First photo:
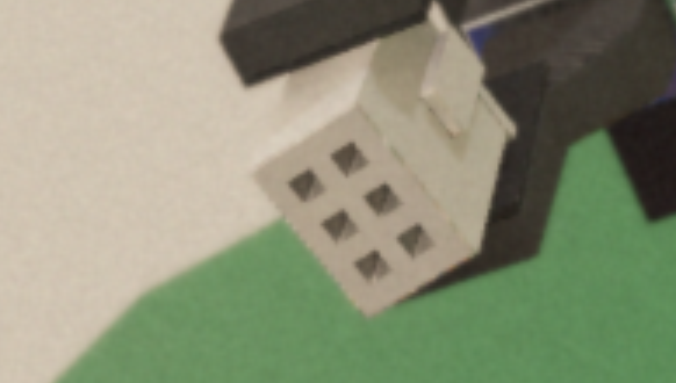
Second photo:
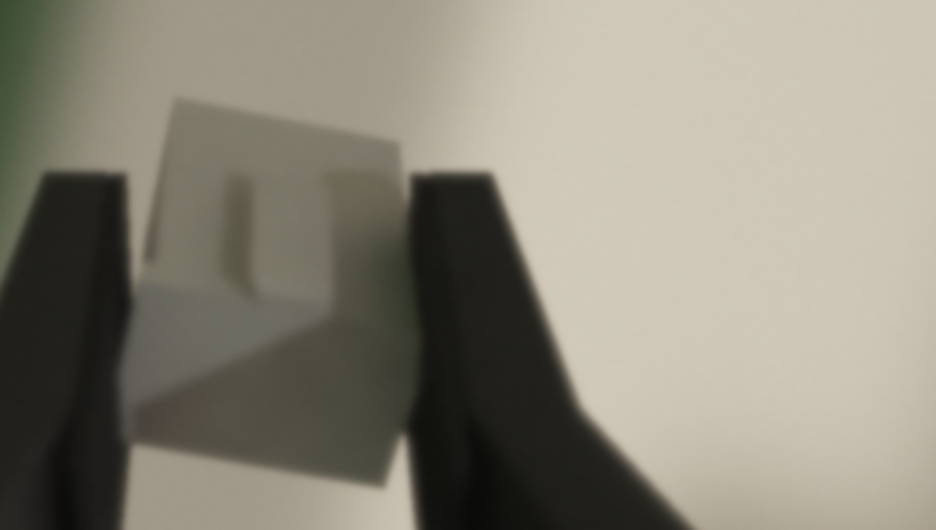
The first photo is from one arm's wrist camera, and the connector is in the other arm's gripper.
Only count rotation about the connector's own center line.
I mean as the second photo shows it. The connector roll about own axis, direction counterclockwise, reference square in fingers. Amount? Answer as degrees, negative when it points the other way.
-12

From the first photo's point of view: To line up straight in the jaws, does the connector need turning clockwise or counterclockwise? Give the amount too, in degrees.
12 deg clockwise

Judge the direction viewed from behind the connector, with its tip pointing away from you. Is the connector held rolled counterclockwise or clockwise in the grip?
Clockwise

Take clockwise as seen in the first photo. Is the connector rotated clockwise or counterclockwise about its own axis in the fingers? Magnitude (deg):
12 deg counterclockwise
